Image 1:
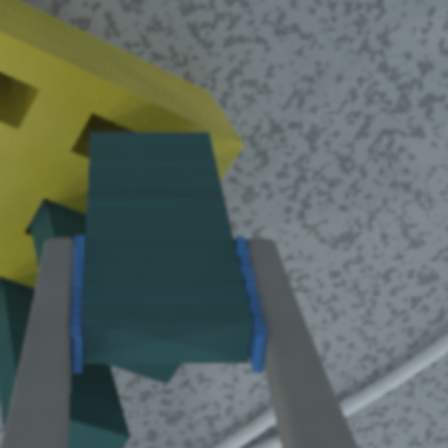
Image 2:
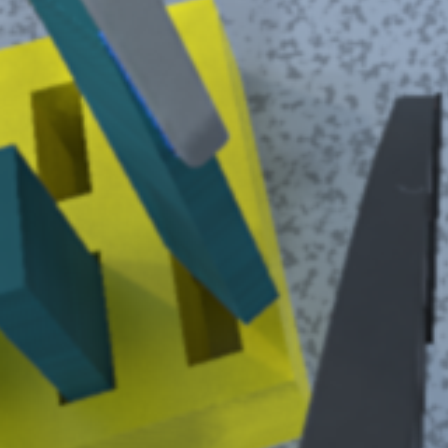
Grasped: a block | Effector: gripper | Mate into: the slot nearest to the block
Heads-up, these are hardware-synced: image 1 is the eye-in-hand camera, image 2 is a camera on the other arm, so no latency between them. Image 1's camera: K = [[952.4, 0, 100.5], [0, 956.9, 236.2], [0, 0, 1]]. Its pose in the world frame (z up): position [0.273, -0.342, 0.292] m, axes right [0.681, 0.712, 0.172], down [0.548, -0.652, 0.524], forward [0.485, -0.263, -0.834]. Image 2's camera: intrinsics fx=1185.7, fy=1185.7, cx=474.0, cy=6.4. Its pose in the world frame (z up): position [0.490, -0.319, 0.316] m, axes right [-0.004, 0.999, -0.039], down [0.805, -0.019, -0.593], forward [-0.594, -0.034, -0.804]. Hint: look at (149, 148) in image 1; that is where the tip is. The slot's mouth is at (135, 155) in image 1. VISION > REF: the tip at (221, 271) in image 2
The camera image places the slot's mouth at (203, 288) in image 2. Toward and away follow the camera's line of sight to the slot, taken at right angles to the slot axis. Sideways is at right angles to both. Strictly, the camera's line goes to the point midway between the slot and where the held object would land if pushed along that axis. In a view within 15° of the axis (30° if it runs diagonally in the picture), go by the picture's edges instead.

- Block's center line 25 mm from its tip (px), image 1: (153, 192)
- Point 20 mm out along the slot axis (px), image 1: (152, 193)
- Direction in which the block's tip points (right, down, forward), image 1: [0.01, -0.49, 0.87]
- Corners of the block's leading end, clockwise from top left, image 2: (165, 248), (198, 221), (280, 297), (246, 326)
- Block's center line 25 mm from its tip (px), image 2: (186, 201)
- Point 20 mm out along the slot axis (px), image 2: (181, 248)
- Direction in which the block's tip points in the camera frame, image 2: [0.13, 0.71, 0.69]
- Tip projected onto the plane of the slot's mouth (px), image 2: (226, 281)
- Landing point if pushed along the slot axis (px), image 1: (145, 139)
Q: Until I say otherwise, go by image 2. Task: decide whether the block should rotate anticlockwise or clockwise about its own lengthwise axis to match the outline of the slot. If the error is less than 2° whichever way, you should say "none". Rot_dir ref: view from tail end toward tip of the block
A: Clockwise
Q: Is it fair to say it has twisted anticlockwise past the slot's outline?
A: Yes
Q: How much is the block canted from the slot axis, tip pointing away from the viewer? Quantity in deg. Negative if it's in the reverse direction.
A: -10.8
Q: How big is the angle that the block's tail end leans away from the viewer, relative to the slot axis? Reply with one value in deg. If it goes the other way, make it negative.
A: 10.8
